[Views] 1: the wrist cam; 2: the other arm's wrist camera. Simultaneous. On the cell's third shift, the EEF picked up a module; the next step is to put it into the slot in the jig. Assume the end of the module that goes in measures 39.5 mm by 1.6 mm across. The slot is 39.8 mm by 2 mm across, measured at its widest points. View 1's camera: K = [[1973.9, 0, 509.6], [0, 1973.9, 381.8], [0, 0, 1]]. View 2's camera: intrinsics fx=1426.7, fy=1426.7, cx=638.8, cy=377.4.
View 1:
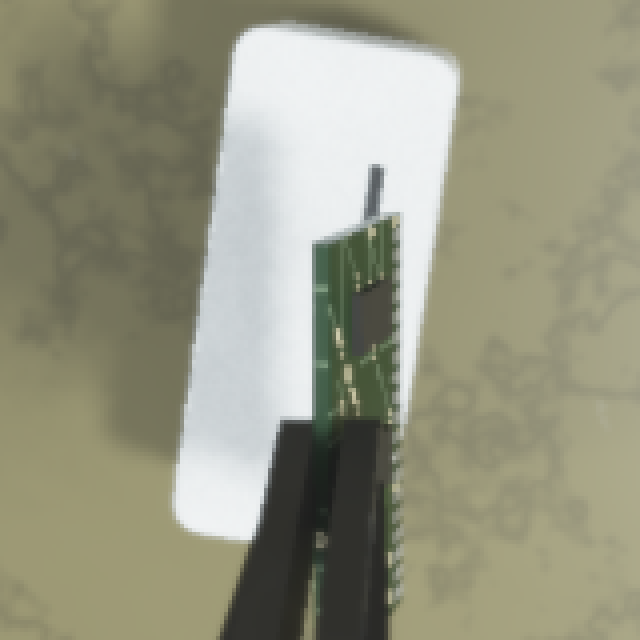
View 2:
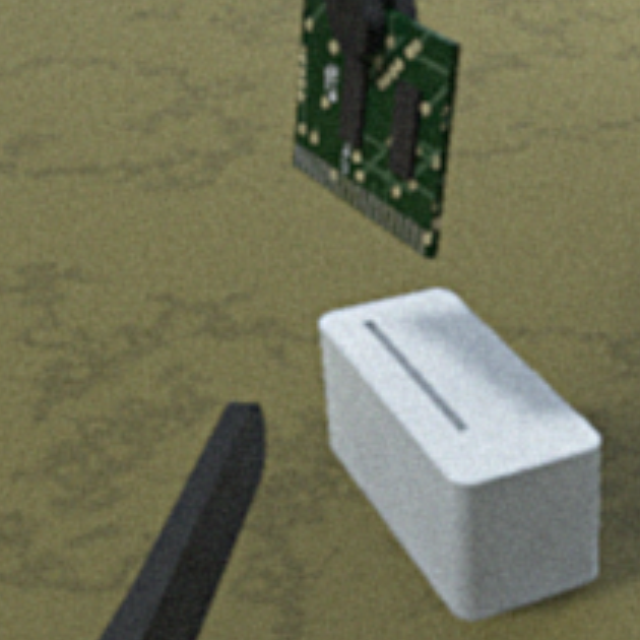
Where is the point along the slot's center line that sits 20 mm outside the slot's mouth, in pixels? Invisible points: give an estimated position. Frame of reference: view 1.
(338, 371)
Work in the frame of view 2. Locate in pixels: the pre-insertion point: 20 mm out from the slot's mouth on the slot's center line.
(406, 260)
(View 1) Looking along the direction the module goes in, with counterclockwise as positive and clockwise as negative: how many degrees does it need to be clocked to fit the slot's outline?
-8.9°
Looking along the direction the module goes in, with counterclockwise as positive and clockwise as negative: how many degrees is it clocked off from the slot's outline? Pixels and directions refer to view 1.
8.9°
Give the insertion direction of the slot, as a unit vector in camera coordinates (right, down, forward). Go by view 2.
[-0.03, 0.86, 0.50]
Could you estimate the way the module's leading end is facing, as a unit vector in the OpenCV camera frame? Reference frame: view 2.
[-0.17, 0.89, 0.43]
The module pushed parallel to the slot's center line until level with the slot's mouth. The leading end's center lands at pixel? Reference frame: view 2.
(372, 379)
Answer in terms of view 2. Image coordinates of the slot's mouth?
(413, 372)
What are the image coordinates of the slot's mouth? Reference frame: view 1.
(351, 336)
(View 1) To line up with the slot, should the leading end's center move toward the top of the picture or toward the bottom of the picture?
up
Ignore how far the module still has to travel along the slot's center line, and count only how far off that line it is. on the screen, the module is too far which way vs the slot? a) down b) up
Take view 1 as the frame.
a
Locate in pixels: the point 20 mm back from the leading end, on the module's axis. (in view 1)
(350, 449)
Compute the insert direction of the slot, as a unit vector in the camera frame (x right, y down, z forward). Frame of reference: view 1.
[-0.01, -0.20, 0.98]
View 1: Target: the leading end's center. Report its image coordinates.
(394, 409)
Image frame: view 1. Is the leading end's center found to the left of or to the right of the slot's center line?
right
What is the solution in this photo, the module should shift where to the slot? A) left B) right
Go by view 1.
A
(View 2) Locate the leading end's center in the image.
(360, 210)
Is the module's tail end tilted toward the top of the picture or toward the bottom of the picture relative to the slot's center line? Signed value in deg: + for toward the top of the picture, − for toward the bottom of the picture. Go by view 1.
+1.8
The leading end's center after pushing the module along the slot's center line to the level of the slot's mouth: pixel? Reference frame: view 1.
(407, 354)
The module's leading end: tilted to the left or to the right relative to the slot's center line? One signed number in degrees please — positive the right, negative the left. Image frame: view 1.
+8.5
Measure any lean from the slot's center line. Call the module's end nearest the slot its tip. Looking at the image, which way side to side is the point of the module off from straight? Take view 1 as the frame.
Right
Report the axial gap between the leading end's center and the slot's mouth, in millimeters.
29.4
